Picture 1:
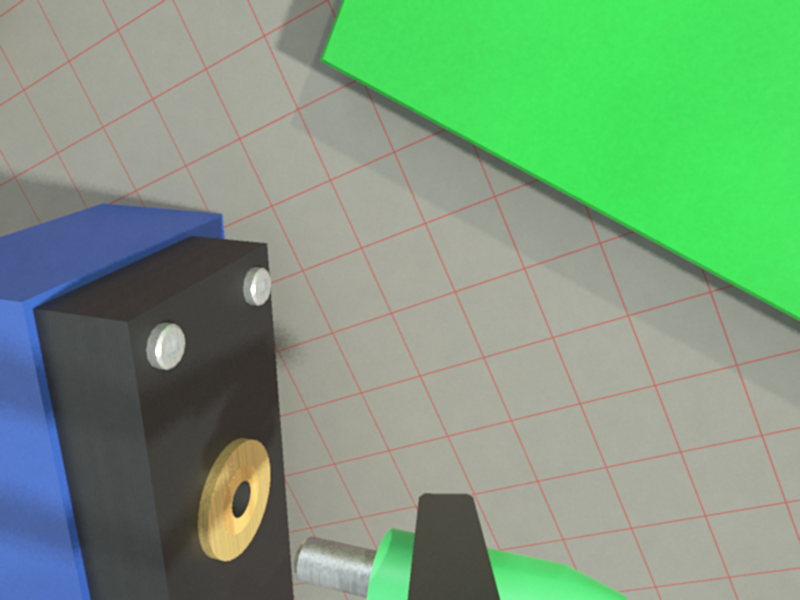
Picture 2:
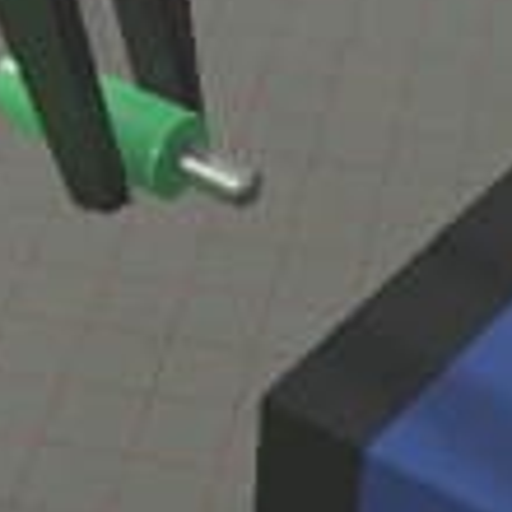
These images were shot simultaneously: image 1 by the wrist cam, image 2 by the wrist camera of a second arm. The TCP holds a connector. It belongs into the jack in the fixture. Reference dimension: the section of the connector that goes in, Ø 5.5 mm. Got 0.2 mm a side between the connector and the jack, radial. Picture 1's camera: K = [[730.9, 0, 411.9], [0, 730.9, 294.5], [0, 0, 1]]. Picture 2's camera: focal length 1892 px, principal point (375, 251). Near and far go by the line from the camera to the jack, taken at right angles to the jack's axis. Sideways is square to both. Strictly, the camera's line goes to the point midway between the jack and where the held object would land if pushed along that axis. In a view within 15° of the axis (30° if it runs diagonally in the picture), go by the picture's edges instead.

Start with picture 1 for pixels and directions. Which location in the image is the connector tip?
(300, 557)
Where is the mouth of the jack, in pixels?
(241, 499)
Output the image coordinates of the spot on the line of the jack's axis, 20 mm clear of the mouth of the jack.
(358, 524)
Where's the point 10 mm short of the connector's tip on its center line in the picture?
(376, 574)
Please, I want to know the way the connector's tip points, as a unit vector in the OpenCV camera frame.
[-0.95, -0.11, 0.29]
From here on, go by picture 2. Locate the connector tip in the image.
(253, 191)
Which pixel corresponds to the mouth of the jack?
(416, 335)
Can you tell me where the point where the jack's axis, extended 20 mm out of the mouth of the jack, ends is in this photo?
(287, 274)
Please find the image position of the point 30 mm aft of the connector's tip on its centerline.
(63, 104)
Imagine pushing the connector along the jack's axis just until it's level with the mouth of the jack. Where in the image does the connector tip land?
(391, 254)
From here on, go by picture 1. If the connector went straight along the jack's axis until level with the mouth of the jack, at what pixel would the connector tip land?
(163, 525)
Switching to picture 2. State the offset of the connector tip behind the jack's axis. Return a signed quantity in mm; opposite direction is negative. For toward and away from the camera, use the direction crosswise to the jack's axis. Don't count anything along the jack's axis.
-18.9
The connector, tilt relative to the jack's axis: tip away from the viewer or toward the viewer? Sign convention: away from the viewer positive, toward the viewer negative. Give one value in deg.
0
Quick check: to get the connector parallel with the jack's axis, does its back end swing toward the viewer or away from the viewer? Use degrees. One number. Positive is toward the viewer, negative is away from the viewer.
0
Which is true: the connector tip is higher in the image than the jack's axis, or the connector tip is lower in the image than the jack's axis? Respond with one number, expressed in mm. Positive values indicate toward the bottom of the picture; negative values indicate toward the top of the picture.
-7.7
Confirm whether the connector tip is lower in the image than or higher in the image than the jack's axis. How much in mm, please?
higher, 7.7 mm
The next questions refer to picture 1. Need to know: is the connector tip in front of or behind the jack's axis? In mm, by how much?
in front, 19.6 mm
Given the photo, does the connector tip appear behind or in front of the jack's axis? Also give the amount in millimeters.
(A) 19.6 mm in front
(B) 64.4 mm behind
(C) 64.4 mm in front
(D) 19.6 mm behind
A
